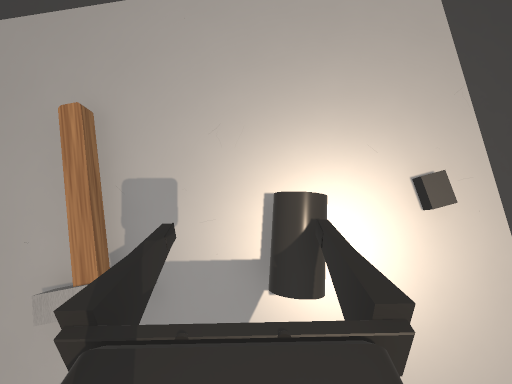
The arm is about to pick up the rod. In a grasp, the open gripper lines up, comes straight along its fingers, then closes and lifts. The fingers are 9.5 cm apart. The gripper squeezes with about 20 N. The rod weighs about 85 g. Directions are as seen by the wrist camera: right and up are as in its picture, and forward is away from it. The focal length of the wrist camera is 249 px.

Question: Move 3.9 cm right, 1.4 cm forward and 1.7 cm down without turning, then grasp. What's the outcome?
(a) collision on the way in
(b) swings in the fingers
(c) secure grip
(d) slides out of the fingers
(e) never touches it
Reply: c

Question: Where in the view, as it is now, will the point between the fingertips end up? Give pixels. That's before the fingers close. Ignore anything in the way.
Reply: [299, 248]

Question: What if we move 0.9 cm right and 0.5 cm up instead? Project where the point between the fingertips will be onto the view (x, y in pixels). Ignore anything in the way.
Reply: [259, 221]

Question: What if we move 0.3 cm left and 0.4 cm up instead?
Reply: [241, 222]
